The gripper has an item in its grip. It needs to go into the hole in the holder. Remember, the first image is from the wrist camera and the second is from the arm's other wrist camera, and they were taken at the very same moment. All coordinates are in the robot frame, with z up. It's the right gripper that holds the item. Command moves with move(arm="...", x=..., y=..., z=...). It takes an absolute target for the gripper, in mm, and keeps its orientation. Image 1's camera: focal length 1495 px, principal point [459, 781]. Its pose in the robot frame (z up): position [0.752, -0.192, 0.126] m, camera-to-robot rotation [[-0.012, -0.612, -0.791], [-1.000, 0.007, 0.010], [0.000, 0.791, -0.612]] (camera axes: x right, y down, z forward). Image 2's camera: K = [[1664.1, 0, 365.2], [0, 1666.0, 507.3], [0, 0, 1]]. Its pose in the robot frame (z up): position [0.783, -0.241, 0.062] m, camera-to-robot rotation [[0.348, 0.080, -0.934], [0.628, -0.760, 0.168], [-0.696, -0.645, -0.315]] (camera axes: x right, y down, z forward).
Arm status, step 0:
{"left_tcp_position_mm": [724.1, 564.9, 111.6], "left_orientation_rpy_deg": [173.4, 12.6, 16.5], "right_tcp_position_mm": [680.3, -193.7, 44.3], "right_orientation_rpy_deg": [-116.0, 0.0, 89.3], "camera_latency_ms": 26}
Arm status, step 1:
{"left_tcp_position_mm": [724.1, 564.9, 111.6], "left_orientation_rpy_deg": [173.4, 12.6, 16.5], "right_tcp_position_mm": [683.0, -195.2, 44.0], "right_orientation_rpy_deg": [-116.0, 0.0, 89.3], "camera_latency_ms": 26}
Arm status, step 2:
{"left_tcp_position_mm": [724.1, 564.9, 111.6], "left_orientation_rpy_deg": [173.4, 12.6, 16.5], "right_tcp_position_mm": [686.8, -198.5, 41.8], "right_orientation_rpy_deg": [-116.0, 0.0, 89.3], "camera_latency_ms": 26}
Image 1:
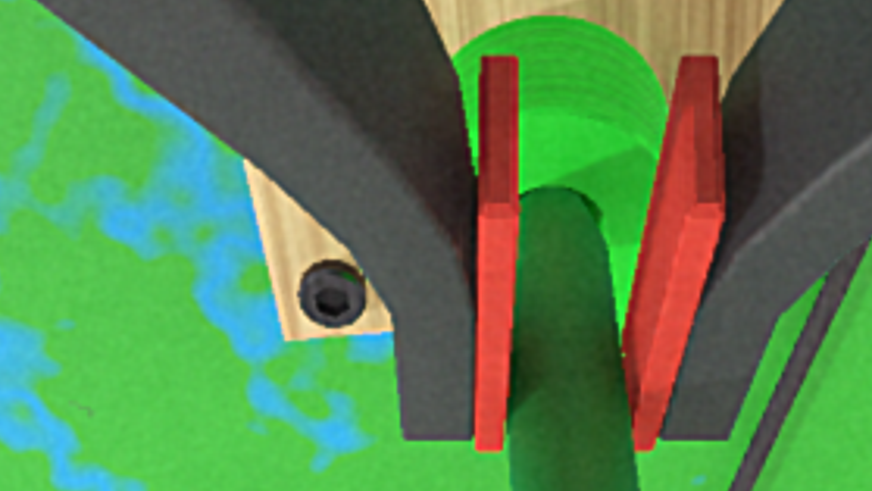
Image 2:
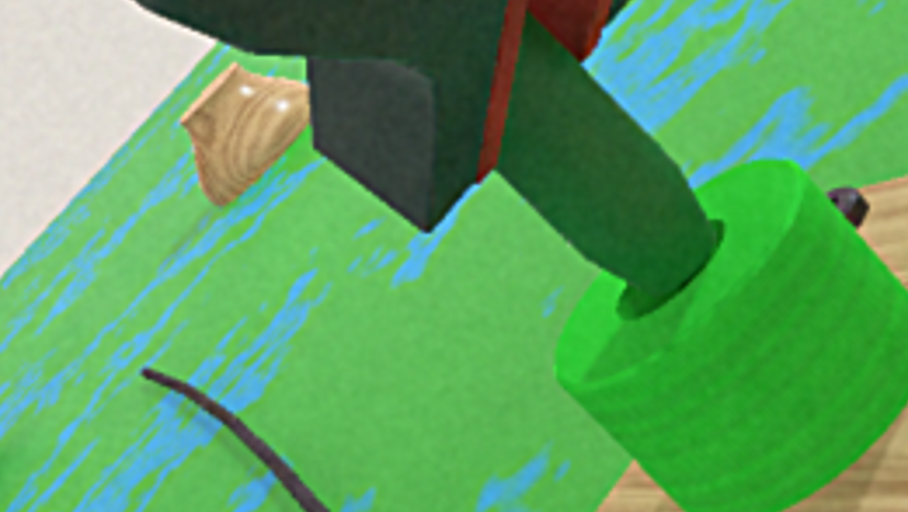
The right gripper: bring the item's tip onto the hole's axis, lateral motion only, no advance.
move(arm="right", x=685.0, y=-198.6, z=41.8)
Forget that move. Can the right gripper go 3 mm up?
move(arm="right", x=686.8, y=-198.5, z=44.8)
